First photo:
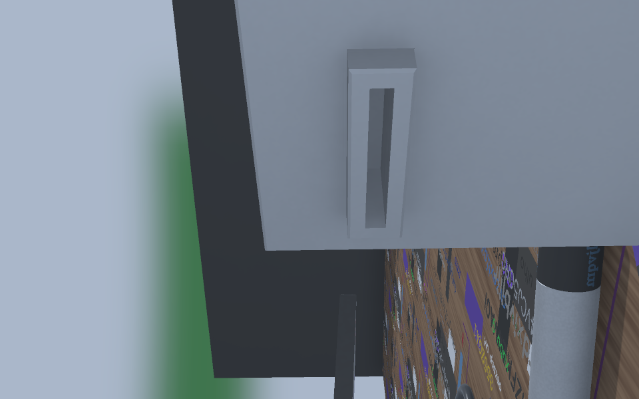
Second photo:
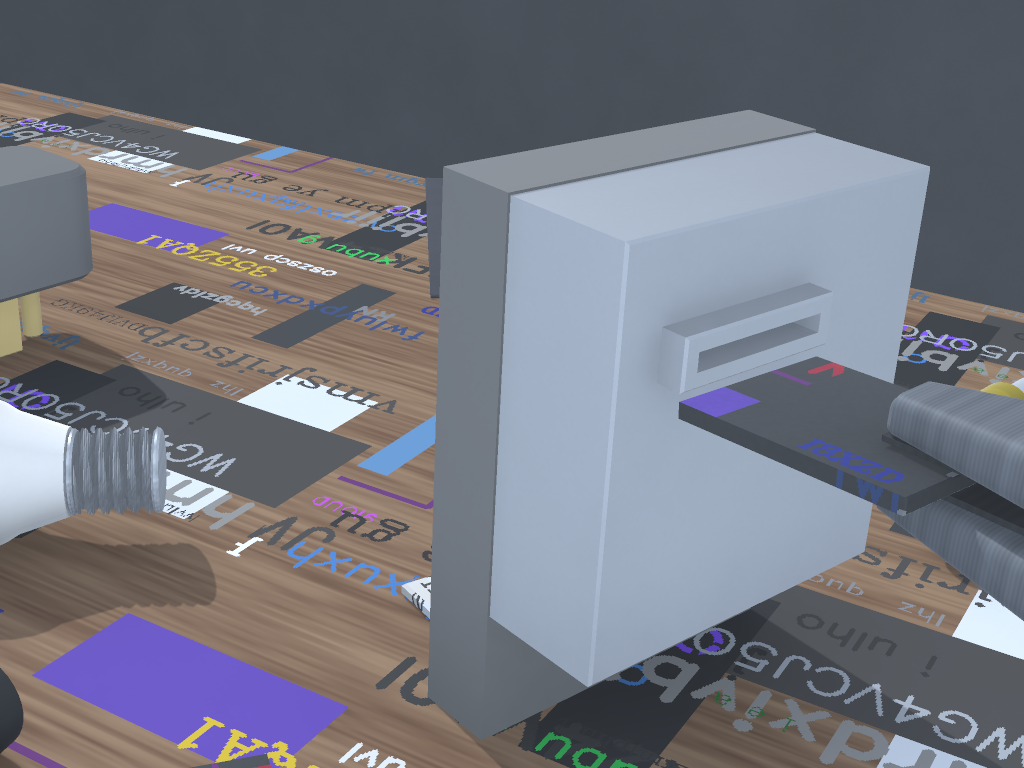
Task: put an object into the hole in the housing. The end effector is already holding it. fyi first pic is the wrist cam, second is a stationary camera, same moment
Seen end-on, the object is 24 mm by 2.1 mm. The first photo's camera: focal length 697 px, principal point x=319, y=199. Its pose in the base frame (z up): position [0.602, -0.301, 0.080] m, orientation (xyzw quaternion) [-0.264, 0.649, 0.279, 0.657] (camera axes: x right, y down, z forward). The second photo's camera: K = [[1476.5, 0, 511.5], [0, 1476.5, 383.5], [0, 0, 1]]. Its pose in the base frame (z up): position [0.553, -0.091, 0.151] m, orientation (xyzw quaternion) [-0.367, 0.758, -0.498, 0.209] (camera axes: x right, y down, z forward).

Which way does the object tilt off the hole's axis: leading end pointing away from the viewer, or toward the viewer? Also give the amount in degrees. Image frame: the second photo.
Away, 3°
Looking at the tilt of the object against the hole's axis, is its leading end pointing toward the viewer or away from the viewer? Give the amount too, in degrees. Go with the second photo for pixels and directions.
Away, 3°
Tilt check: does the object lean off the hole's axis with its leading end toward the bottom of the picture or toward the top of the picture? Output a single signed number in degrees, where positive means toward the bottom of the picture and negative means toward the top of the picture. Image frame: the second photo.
3
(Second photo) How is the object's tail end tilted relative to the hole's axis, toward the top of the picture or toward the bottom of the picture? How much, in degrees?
Up, 3°
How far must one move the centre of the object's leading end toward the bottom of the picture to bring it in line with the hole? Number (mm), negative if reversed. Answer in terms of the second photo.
-6
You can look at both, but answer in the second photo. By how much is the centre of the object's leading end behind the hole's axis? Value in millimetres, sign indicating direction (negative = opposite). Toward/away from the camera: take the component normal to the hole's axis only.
-20
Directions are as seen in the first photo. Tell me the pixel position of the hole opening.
x=378, y=164
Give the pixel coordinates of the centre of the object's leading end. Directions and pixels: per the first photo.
x=347, y=344
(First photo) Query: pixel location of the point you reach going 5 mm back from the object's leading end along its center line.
x=346, y=377
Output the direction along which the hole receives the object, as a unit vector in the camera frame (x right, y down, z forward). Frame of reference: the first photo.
[0.00, -0.71, 0.70]
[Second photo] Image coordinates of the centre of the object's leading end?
x=748, y=385
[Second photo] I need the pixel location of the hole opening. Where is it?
x=761, y=342
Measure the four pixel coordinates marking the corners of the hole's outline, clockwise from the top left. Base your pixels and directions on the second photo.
x=699, y=352, x=820, y=312, x=818, y=332, x=697, y=373
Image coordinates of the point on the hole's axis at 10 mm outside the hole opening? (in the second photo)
x=818, y=366
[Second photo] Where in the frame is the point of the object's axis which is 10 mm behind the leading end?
x=813, y=411
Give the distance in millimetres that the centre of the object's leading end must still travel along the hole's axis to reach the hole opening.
15 mm
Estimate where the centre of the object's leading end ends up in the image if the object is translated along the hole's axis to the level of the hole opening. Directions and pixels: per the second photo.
x=660, y=344
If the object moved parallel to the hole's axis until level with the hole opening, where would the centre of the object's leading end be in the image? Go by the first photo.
x=345, y=262
